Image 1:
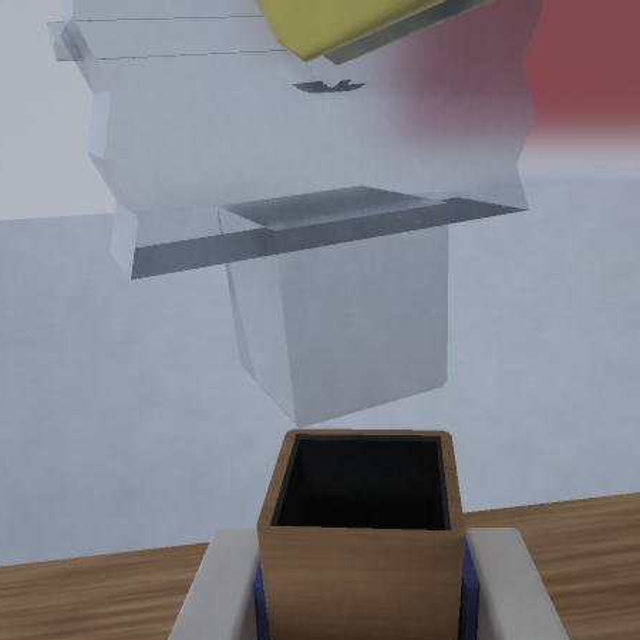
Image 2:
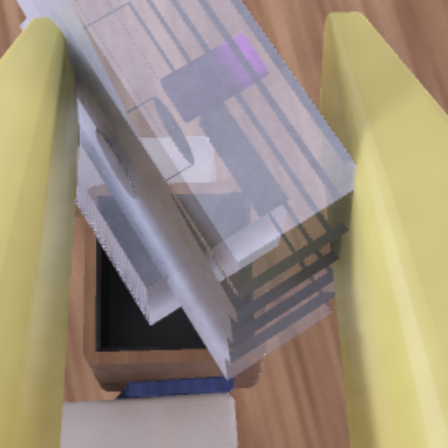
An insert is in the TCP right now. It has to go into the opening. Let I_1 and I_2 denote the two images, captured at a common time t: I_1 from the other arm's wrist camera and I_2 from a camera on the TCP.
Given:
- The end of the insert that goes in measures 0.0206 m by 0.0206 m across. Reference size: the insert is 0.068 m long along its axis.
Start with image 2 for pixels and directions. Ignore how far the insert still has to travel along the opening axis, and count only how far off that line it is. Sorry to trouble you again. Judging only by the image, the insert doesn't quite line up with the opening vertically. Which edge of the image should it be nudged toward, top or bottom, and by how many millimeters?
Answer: Bottom, 3.1 mm
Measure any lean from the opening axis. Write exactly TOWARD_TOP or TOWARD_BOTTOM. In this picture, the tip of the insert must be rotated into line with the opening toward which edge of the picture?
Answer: TOWARD_TOP
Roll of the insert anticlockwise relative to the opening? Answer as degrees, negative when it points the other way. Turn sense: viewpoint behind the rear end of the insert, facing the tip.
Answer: 31
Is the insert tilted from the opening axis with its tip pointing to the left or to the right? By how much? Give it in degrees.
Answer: left, 1°
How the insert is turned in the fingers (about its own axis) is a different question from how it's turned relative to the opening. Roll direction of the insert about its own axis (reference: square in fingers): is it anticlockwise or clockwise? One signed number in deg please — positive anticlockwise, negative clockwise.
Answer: 31
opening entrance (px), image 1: (363, 476)
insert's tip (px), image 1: (338, 378)
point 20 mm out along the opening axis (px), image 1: (360, 347)
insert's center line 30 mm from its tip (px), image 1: (320, 136)
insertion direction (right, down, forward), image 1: [0.04, 0.89, 0.46]
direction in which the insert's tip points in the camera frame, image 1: [0.07, 0.89, 0.44]
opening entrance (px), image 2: (174, 270)
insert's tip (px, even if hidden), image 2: (175, 224)
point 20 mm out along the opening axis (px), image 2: (171, 238)
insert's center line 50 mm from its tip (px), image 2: (173, 95)
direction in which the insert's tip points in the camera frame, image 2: [-0.04, 0.42, 0.90]
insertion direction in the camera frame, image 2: [-0.03, 0.39, 0.92]
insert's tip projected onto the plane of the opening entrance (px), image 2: (177, 249)
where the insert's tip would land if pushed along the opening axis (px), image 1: (342, 473)
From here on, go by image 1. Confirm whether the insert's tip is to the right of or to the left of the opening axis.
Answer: left
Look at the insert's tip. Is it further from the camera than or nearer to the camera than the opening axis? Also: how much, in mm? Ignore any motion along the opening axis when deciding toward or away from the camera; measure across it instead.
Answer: further, 0.8 mm
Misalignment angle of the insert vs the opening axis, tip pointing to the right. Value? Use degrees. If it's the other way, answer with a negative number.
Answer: 2
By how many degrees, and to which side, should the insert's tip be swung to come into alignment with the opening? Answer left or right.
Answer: 2 degrees, left
